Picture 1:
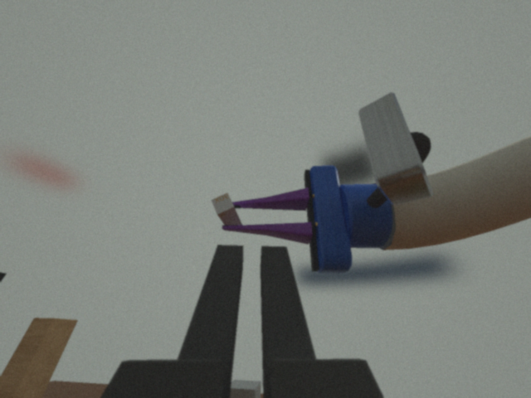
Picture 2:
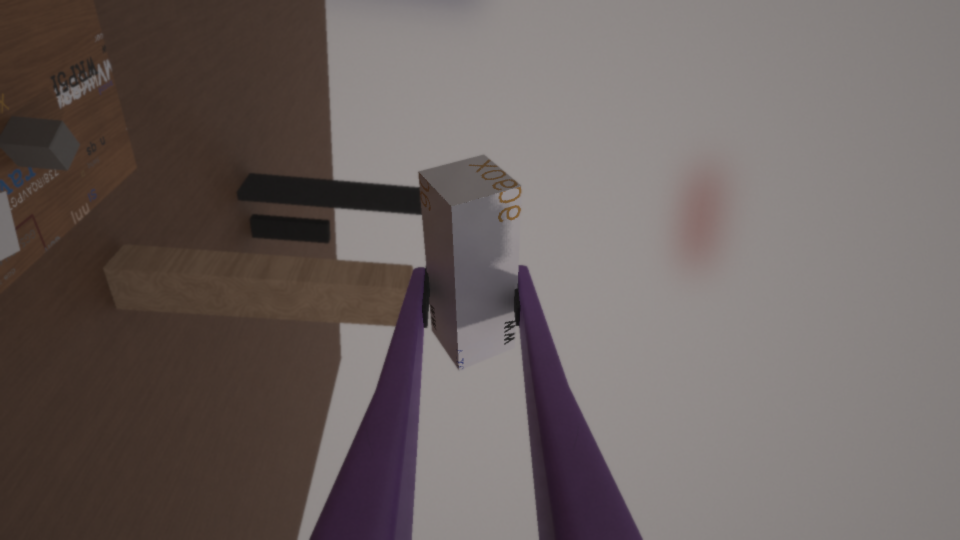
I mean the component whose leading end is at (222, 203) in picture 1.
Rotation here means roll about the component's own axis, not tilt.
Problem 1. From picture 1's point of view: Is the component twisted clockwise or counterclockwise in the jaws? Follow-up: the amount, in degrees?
counterclockwise, 27 degrees

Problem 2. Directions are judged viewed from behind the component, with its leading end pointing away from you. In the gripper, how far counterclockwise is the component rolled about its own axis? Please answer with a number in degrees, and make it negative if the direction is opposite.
-27

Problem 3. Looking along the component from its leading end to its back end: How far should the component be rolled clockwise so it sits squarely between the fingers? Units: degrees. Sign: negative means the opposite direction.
27

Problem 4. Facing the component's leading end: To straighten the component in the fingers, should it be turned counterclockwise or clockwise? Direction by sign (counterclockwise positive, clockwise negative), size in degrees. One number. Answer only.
-27
